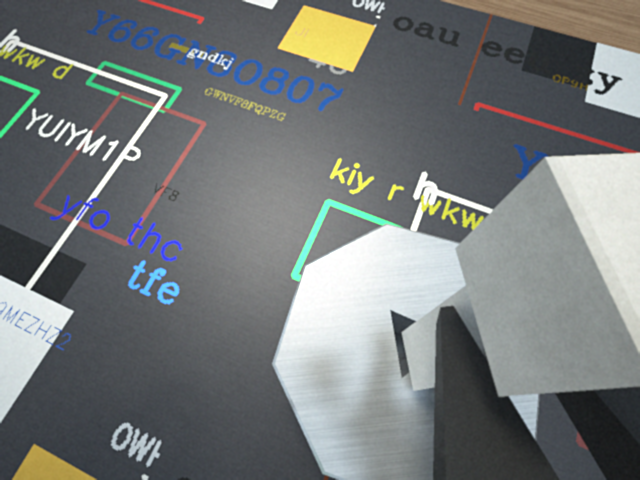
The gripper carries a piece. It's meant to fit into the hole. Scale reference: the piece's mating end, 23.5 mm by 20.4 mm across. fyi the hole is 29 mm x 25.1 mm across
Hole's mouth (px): (414, 340)
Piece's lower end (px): (422, 359)
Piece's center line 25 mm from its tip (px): (445, 349)
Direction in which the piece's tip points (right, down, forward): [-0.06, 0.45, 0.89]
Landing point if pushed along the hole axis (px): (421, 359)
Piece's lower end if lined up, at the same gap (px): (416, 340)
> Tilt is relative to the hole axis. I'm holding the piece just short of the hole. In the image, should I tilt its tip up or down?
Up
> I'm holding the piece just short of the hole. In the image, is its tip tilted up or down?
Down
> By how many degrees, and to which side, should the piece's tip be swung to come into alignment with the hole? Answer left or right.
4.3 degrees, right
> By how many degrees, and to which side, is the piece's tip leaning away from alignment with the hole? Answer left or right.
4.3 degrees, left
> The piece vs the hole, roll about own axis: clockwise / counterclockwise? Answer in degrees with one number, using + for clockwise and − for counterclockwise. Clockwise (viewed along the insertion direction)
0.3
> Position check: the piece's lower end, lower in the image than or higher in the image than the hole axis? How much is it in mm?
7.5 mm lower
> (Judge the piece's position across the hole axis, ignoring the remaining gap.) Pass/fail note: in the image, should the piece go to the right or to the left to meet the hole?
To the left
